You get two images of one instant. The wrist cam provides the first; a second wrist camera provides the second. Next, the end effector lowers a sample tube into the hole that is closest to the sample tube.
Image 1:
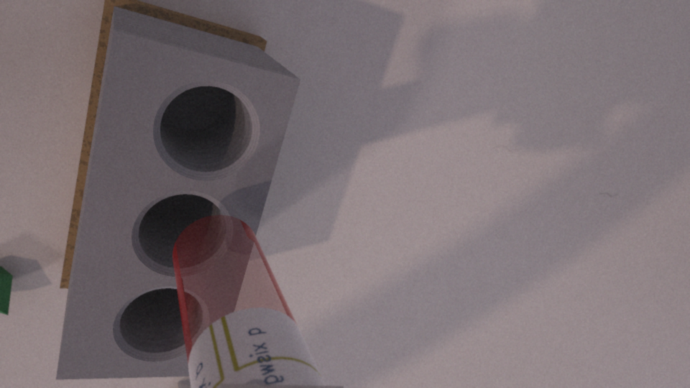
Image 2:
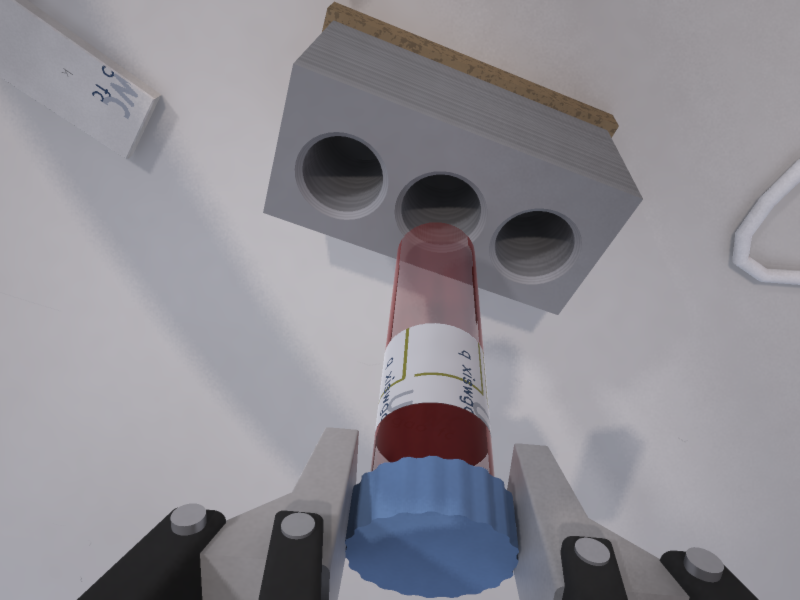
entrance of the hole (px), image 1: (184,235)
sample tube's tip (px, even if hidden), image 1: (216,251)
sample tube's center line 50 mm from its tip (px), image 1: (250,363)
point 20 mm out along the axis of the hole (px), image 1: (192,270)
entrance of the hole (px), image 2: (440,214)
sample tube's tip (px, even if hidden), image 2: (435,254)
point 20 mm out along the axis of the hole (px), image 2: (437,248)
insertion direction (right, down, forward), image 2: [0.11, -0.63, 0.77]
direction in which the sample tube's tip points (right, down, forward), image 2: [0.06, -0.62, 0.78]
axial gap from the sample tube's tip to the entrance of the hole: 12 mm
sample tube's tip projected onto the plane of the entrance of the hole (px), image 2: (437,234)
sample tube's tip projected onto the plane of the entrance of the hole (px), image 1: (209,232)

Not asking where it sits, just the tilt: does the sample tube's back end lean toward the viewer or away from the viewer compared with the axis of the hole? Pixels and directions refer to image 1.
toward

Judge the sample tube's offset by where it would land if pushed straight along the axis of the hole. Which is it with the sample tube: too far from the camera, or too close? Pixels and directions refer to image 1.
Too far from the camera, 1 mm.

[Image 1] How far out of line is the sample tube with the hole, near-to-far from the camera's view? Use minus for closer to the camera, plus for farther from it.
+1 mm

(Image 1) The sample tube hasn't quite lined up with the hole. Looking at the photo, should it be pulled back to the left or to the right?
It should be pulled back to the left.

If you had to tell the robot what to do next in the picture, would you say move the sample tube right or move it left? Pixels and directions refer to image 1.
I'd say move it left.

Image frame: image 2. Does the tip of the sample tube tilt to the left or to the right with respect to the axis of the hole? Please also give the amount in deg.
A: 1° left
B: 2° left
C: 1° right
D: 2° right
B

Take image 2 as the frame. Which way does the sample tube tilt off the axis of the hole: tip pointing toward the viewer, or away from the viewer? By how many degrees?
away, 1°
